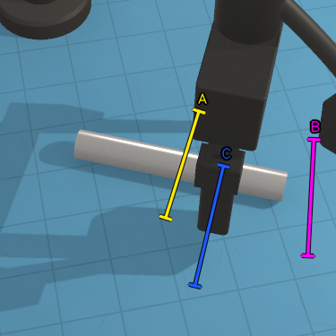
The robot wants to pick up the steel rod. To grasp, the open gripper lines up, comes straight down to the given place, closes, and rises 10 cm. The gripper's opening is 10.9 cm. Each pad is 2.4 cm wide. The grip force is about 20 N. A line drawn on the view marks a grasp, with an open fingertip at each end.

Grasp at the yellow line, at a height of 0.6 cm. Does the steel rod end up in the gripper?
No.
